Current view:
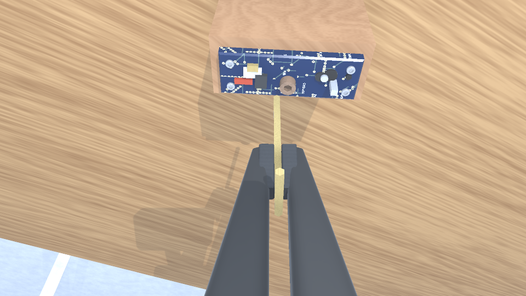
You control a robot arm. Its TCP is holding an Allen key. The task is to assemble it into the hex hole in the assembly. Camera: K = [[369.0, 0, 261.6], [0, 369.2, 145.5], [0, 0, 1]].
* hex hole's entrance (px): x=287, y=88
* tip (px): x=276, y=97
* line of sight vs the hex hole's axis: 38.3°
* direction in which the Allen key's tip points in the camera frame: [0.02, -0.73, 0.68]
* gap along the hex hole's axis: 3 mm
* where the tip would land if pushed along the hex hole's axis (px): x=276, y=94
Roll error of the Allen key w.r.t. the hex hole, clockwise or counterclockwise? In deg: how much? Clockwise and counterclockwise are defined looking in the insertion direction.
Hard to tell from this view: probably between 35.0° clockwise and 7.0° counterclockwise. I'd look again from closer, or from another side.
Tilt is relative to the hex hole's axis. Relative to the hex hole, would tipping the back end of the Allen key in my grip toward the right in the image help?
No
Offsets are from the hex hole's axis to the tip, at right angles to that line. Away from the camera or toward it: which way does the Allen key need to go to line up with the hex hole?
toward
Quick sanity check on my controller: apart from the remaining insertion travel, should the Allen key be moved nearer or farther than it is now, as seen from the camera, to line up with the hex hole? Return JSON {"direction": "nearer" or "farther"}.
{"direction": "nearer"}
